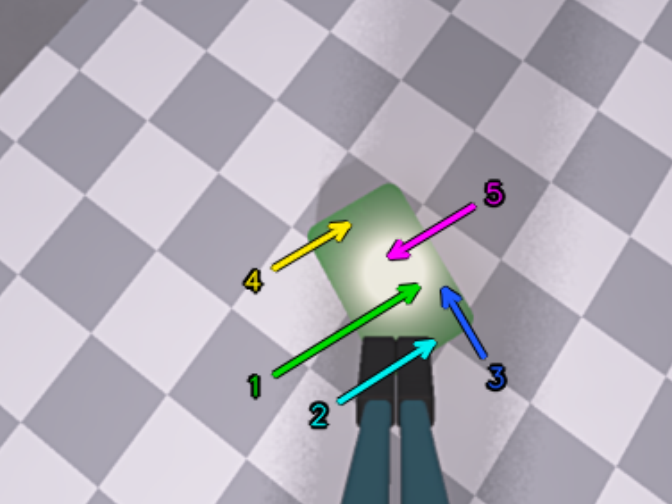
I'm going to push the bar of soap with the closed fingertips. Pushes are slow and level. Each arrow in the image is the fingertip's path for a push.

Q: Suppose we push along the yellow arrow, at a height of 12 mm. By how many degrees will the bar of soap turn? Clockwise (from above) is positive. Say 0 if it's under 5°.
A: 26
